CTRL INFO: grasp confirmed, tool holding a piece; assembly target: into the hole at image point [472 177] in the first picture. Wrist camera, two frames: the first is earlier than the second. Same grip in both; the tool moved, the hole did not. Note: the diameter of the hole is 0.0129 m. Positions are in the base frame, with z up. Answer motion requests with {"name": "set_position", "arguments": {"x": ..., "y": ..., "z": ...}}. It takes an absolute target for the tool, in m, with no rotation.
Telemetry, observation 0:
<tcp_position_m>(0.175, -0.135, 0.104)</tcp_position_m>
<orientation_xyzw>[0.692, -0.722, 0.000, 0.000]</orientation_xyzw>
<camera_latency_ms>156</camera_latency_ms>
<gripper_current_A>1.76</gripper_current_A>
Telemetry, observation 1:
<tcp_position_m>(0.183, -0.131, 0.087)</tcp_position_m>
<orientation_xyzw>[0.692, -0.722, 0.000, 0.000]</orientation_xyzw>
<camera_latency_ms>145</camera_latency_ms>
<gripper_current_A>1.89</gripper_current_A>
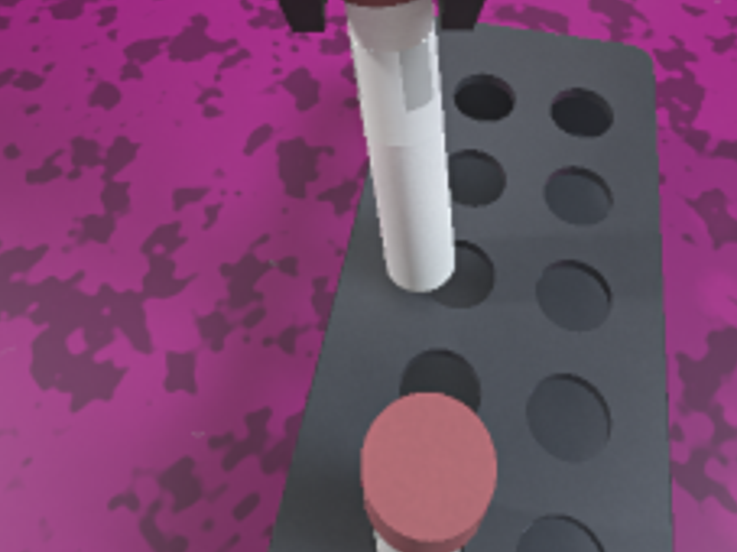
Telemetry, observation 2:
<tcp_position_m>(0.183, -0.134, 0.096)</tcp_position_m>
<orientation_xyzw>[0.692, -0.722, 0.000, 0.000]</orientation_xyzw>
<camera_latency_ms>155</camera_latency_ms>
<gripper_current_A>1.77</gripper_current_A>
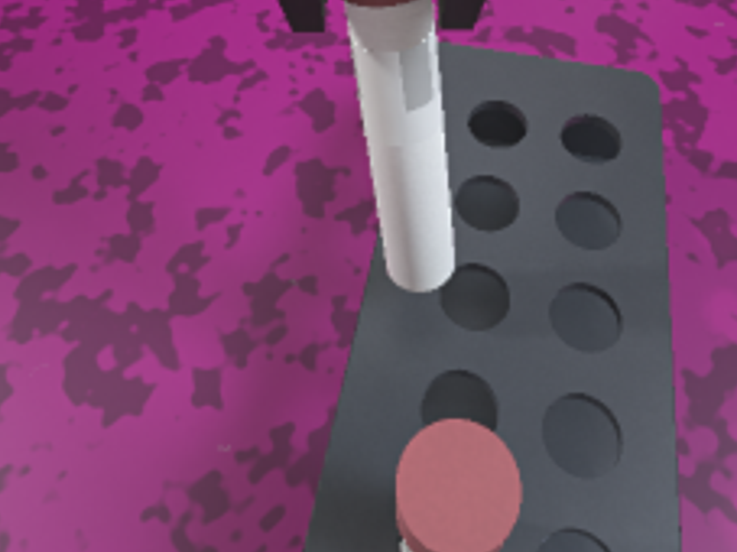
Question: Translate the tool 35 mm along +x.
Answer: {"name": "set_position", "arguments": {"x": 0.218, "y": -0.134, "z": 0.096}}

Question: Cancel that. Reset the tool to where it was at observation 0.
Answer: {"name": "set_position", "arguments": {"x": 0.175, "y": -0.135, "z": 0.104}}
